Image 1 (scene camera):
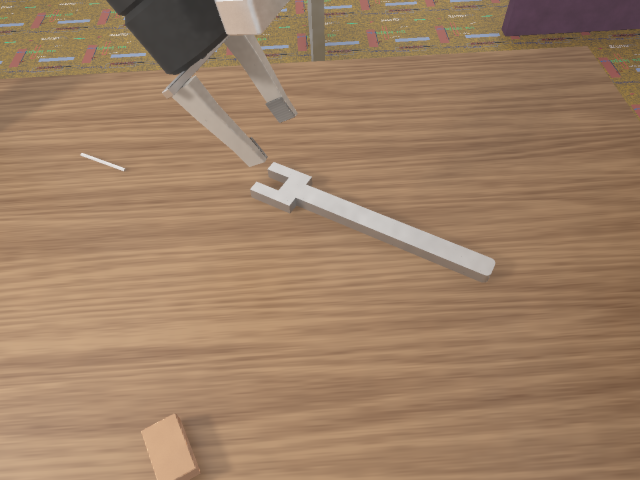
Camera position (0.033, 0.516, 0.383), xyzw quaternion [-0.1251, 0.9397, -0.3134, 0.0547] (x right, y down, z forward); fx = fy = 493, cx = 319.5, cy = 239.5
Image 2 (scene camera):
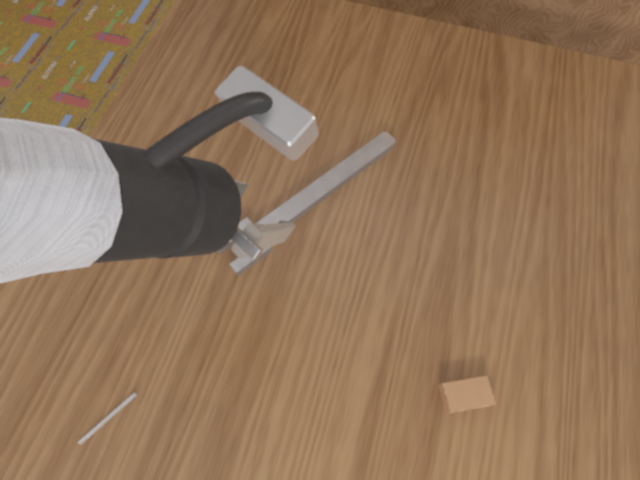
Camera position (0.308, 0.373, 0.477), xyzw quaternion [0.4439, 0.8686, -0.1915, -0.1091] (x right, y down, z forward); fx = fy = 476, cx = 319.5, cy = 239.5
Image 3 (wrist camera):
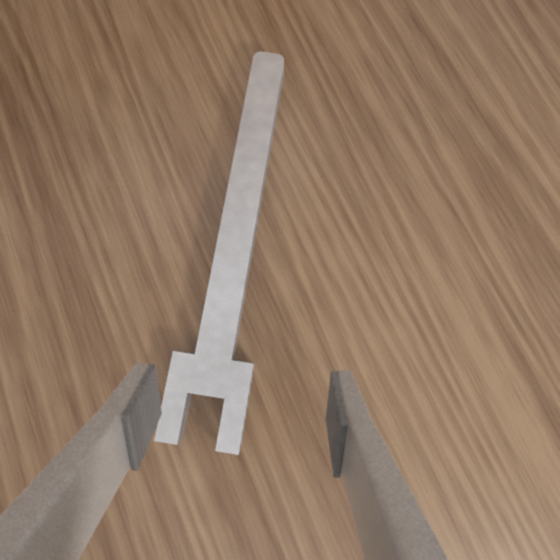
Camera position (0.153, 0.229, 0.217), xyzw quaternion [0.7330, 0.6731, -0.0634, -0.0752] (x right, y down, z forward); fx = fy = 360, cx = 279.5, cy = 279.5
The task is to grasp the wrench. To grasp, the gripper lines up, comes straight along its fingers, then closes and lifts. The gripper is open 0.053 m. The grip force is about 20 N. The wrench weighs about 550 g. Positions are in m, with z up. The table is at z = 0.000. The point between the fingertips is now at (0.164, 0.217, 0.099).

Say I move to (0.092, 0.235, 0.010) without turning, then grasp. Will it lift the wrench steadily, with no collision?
No.

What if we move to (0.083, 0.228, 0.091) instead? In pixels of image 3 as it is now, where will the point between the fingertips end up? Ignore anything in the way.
(259, 166)

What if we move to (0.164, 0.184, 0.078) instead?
(160, 393)

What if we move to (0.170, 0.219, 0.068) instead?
(257, 397)
